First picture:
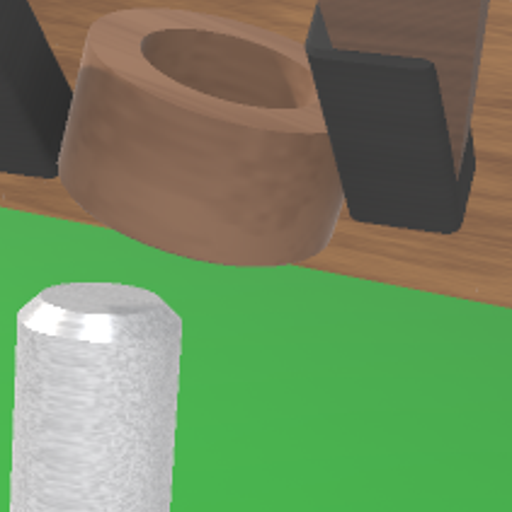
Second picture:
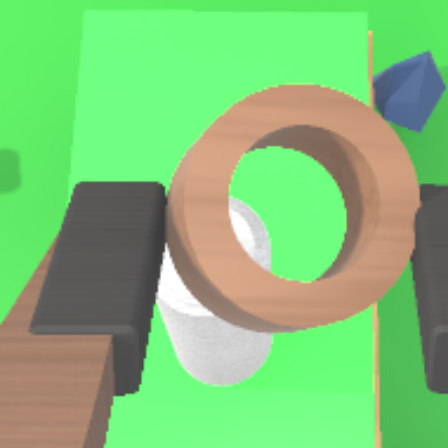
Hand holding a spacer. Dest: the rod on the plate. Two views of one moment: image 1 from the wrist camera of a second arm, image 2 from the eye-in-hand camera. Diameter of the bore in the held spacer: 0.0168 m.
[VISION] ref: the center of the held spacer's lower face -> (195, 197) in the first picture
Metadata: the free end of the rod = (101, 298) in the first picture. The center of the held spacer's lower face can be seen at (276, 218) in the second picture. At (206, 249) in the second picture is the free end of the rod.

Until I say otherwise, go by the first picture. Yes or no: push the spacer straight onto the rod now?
No. Tilt the spacer's upper end 10° left and 13° away from the camera, pivoting on its bottom. Shift the spacer 0.0083 m left and 0.0022 m away from the camera. Then slide it straight on.
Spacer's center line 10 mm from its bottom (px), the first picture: (222, 100)
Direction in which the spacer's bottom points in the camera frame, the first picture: [-0.26, 0.85, 0.46]
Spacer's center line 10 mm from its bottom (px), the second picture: (298, 206)
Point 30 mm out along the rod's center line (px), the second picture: (191, 170)
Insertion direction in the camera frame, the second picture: [-0.11, 0.43, 0.90]
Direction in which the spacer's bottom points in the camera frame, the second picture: [-0.35, 0.28, 0.90]
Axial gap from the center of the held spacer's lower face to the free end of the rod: 0.0108 m
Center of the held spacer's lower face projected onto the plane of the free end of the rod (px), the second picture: (276, 243)
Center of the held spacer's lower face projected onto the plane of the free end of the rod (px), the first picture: (188, 309)
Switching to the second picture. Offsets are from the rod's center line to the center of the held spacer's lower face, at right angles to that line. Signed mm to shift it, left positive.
8.6 mm
